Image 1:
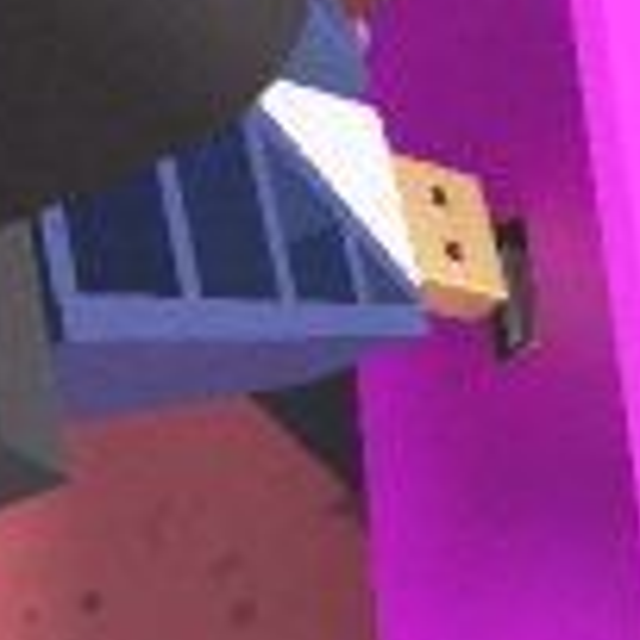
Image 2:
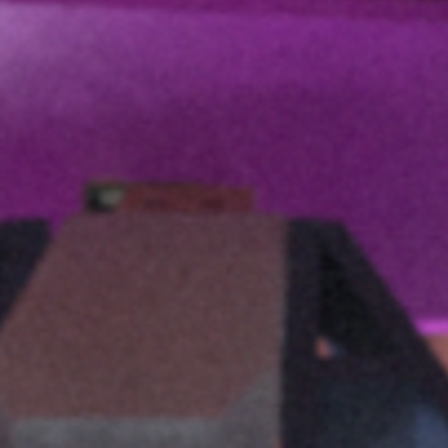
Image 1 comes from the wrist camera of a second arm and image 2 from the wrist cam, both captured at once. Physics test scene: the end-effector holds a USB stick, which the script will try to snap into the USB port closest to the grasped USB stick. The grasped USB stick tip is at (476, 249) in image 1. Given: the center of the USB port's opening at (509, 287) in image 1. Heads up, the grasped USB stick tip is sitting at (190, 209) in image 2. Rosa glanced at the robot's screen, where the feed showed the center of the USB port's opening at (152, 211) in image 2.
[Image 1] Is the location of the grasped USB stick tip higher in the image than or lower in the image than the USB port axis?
Higher
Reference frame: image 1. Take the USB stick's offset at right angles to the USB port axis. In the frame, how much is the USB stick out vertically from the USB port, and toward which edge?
2 mm, toward the top edge
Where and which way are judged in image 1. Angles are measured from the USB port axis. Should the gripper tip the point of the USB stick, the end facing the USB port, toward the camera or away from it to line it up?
Toward the camera
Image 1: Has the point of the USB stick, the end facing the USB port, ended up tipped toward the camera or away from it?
Away from it
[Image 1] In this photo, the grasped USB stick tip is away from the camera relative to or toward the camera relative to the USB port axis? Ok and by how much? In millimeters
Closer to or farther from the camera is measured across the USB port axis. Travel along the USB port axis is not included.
Away, 3 mm
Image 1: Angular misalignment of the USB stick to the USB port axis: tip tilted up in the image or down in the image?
Up
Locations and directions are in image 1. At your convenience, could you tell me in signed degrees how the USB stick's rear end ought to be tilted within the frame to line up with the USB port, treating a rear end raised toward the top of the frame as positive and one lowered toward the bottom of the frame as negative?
+5°
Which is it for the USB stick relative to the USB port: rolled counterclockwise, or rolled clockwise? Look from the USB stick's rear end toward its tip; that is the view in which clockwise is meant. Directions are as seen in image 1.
Counterclockwise
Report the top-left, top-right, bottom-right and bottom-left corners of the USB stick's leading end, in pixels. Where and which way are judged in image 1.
(443, 203), (479, 177), (510, 298), (473, 323)
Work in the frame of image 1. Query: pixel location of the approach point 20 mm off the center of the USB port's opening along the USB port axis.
(332, 216)
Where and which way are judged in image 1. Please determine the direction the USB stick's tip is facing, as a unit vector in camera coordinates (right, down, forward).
[0.75, 0.15, 0.64]
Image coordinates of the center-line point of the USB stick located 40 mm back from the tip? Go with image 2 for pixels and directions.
(136, 385)
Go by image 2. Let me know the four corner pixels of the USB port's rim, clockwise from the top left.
(86, 183), (220, 187), (217, 238), (83, 234)
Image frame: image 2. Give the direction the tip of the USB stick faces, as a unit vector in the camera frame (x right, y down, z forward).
[-0.04, -0.15, 0.99]
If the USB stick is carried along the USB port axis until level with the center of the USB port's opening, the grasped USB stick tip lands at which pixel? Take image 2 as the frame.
(189, 201)
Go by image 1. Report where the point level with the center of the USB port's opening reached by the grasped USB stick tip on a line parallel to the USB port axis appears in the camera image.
(497, 258)
